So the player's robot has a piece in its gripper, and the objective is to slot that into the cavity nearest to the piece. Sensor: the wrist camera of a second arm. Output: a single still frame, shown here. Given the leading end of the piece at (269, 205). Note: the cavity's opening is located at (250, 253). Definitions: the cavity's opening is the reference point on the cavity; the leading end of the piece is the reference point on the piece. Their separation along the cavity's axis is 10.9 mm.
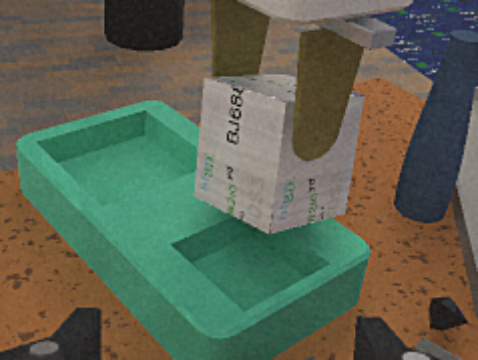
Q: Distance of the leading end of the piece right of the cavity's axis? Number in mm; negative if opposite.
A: +5

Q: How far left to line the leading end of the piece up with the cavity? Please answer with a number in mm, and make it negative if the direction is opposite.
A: +5

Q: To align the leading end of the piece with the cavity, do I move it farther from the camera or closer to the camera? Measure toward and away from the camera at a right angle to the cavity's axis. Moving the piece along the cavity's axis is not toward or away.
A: Closer

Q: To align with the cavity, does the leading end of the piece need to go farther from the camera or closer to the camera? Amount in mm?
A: 20 mm closer

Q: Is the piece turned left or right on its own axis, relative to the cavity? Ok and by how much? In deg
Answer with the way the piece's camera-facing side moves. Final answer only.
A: 0.6° right

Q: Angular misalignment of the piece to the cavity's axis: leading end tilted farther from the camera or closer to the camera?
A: Closer

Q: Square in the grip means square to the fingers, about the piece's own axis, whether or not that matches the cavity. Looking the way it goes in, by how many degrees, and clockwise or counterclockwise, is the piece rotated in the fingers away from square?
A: It's rotated 3.6° counterclockwise away from square.

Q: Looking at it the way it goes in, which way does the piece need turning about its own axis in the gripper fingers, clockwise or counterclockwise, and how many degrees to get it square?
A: 3.6° clockwise

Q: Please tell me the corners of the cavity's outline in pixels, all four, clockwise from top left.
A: (170, 244), (254, 207), (330, 263), (244, 311)

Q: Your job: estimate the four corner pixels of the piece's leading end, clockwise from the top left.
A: (193, 196), (269, 181), (345, 213), (269, 234)

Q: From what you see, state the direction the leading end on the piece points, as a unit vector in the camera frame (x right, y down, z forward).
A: [-0.10, 0.95, 0.29]

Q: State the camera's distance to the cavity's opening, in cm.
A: 26.4 cm

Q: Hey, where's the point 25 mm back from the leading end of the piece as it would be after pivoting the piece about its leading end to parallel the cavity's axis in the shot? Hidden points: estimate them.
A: (276, 154)

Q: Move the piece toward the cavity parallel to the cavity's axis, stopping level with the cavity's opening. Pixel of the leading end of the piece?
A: (266, 226)
